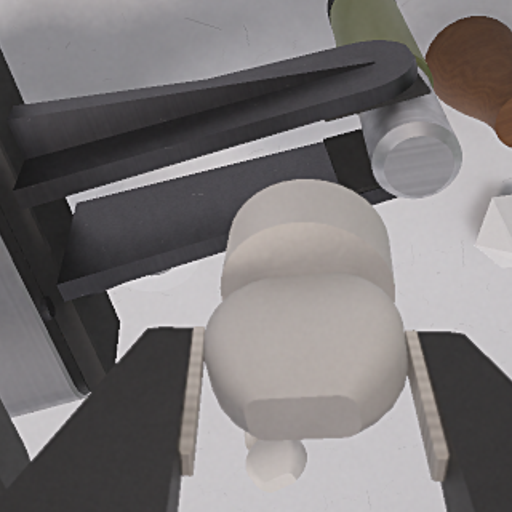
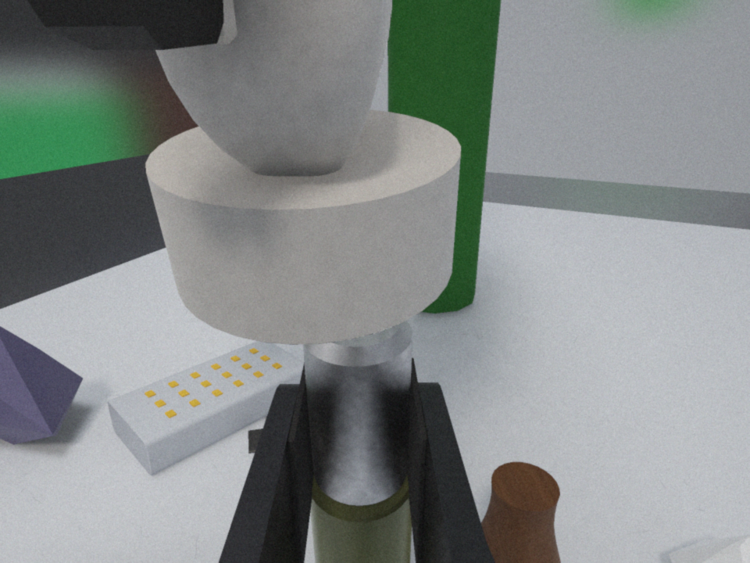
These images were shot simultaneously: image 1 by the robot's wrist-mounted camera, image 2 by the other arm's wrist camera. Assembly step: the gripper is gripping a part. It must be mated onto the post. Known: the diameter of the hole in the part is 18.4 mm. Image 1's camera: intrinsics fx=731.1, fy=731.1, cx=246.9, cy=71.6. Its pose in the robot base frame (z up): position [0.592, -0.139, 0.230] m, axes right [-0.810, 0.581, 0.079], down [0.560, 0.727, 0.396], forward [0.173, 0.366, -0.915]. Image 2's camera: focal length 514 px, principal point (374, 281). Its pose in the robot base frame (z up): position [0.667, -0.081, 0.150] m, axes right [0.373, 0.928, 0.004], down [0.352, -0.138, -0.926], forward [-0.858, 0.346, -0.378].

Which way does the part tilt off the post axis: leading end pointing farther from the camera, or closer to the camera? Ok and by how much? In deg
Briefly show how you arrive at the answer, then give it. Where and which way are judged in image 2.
If it were straight, the part would be seen about 64° from end-on
It's seen about 60° from end-on
Its rear end leans 64 - 60 = 4° closer to the camera, so its leading end points farther from the camera
=> farther, 4 degrees
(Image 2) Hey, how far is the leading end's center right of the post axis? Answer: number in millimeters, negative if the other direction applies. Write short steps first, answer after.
Leading end at (317, 261), post at (357, 321)
Gap along the axis ≈ 20.9 mm
Pushed straight on, it lands at (327, 422)
Its miss has a component of 33.0 px left
Scale that way ≈ 7.37 px/mm
Offset = 33.0 / 7.37 = 4.5 mm
=> -4.5
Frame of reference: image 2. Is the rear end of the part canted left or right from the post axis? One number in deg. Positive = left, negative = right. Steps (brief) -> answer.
Leading end at (317, 261)
20 mm back along its center line: (297, 36)
If it were straight, that would be at (303, 35)
The difference has a component of 4.6 px left
At about 12.82 px/mm, that's 4.6 / 12.82 = 0.4 mm
Its rear end leans asin(0.4 / 20) = 1° that way, so its leading end points right
=> 1
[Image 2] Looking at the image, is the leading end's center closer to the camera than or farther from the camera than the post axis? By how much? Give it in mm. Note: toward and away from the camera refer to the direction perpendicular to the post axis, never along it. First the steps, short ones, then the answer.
Image 2: leading end at (317, 261), post at (357, 321)
Image 1: leading end at (308, 245), post at (419, 166)
Let g be the gap along the axis, d the offset away from image 2's camera, and s the offset to the right in image 2
s ≈ -4.5 mm
In image 2 it looks 6.0 mm out along the axis: 0.84 g + 0.54 d + 0.02 s = 6.0
In image 1 it looks -21.2 mm across the axis (right is positive): 1.0 d - 0.07 s = -21.2
Solving: g = 21.1 mm, d = -21.5 mm
=> closer, 21.5 mm
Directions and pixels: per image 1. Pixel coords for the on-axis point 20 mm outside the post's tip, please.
(442, 231)
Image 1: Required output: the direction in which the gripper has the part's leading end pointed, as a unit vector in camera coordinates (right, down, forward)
[0.10, -0.42, 0.90]
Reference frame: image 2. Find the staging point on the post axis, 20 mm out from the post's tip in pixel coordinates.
(354, 197)
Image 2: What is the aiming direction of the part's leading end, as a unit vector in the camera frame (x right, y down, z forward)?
[0.02, 0.84, 0.54]
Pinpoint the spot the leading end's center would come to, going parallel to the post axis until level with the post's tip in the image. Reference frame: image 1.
(302, 176)
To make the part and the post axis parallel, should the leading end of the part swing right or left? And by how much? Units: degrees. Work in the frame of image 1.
left, 4 degrees
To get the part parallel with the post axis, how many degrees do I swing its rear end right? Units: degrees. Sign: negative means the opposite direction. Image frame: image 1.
4
